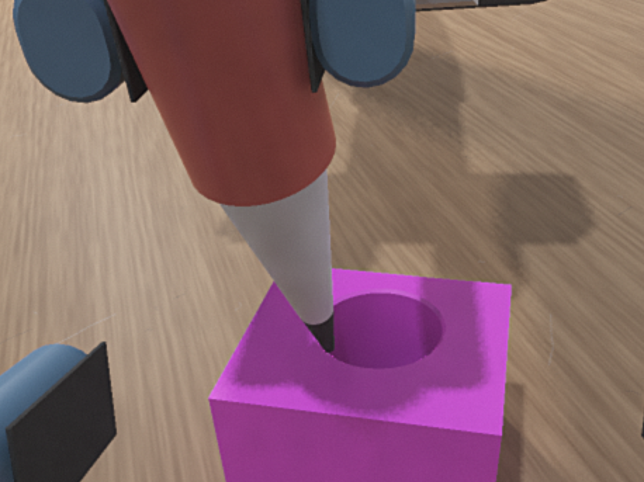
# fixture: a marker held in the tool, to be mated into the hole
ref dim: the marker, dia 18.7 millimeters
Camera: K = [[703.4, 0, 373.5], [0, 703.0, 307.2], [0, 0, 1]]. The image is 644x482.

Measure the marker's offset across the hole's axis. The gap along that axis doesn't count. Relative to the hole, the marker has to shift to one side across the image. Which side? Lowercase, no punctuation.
right

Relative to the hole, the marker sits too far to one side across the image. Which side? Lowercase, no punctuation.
left

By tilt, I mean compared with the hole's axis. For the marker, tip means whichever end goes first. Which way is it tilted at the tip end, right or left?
right

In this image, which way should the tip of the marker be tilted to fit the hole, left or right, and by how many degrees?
Left, 8 degrees

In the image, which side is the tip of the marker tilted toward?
Right

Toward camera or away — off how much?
9 mm toward the camera.

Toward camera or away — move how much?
9 mm away from the camera.

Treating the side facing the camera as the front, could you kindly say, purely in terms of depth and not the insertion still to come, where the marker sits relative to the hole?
In front of it

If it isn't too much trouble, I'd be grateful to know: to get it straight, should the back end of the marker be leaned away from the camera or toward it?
Away

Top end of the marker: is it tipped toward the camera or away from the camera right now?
toward
